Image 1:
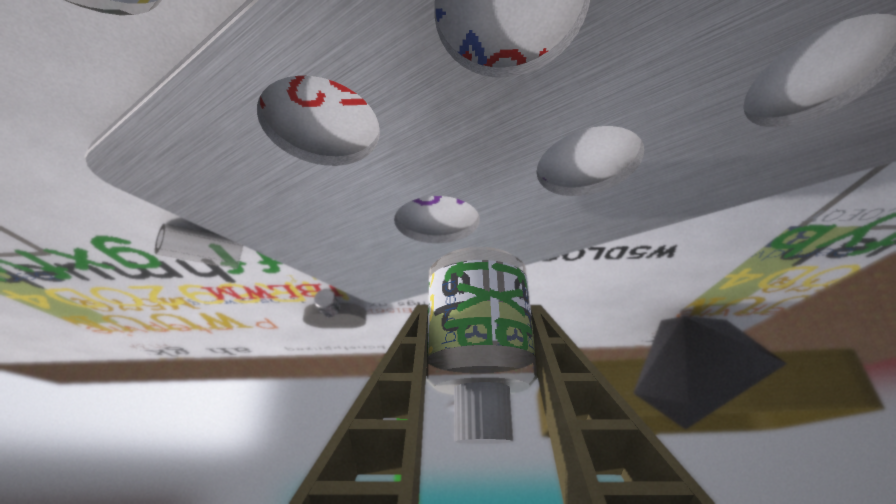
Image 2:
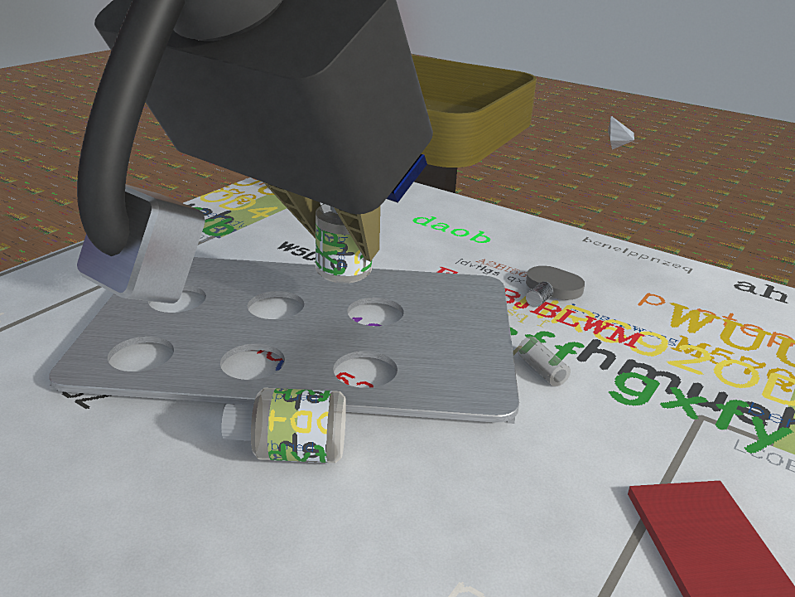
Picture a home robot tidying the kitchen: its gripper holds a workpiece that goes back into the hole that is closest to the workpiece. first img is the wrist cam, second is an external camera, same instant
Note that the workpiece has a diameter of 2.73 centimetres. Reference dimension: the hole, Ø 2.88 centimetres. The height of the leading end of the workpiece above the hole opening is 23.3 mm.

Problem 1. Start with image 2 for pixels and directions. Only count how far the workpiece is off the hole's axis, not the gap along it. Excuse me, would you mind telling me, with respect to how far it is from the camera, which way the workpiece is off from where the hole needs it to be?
Too near the camera
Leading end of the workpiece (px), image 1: [477, 267]
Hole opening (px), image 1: [437, 221]
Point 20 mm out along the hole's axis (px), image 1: [437, 275]
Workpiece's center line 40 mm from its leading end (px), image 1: [482, 417]
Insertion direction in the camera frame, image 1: [-0.02, -0.87, 0.49]
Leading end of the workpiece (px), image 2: [343, 271]
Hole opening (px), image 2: [375, 311]
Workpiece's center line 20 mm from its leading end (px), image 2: [344, 234]
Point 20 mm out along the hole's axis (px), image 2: [376, 276]
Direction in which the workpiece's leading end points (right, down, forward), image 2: [-0.05, 0.86, 0.51]
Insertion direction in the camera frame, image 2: [-0.04, 0.87, 0.49]
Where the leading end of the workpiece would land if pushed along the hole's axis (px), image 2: [343, 312]
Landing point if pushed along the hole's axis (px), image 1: [473, 201]

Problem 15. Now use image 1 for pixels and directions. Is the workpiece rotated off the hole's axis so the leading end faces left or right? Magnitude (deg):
Right, 1°

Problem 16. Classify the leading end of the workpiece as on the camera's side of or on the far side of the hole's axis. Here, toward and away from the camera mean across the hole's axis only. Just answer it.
Camera's side

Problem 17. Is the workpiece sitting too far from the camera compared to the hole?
No

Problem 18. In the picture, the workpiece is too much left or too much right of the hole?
Too much right

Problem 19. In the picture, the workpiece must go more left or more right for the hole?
More left
